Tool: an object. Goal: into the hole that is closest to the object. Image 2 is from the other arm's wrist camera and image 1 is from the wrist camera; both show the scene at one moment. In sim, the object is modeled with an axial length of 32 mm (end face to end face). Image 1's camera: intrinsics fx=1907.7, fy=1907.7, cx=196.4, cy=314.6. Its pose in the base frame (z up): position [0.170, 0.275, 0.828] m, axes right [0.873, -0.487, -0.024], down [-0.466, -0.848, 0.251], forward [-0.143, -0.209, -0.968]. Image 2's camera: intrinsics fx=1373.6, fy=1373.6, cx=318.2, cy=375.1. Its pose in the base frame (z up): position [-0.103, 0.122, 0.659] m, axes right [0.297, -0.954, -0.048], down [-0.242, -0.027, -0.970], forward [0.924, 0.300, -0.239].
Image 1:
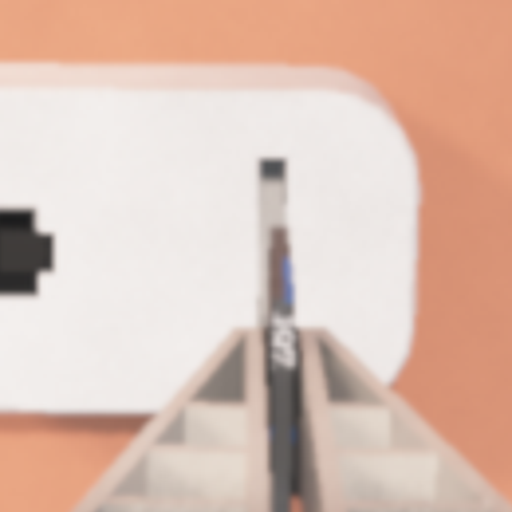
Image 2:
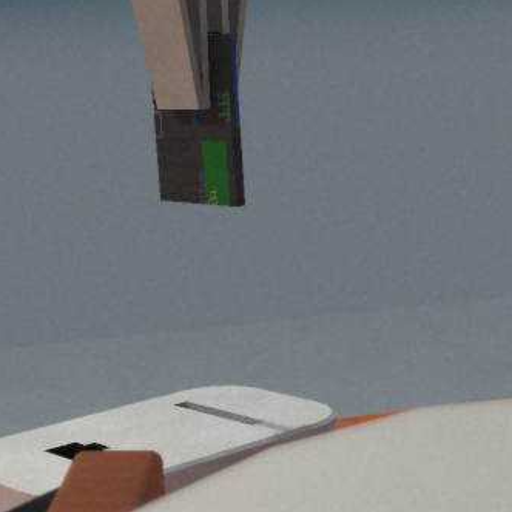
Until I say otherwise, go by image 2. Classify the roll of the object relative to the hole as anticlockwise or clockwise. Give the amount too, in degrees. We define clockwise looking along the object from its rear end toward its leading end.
0°

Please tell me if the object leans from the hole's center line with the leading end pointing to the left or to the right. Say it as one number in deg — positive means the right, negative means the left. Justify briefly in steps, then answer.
Leading end at (201, 203)
10 mm back along its center line: (198, 151)
If it were straight, that would be at (198, 151)
The difference has a component of 0.2 px to the left
At about 5.16 px/mm, that's 0.2 / 5.16 = 0.0 mm
Its rear end leans asin(0.0 / 10) = 0° that way
Answer: 0
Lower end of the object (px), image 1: (277, 335)
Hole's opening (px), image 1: (271, 254)
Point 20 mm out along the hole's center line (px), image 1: (273, 291)
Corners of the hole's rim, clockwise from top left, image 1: (258, 157), (287, 157), (283, 349), (256, 349)
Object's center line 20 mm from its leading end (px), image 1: (280, 387)
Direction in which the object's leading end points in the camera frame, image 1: [0.03, -0.25, 0.97]
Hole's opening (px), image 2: (218, 412)
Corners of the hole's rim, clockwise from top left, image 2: (172, 404), (186, 401), (266, 421), (252, 425)
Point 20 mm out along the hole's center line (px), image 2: (211, 316)
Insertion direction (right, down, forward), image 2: [0.05, 0.97, 0.24]
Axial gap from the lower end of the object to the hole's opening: 42.6 mm
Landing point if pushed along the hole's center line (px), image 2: (215, 412)
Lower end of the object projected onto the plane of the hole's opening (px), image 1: (271, 249)

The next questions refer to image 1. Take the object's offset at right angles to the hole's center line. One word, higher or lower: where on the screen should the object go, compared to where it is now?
lower

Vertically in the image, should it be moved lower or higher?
Lower
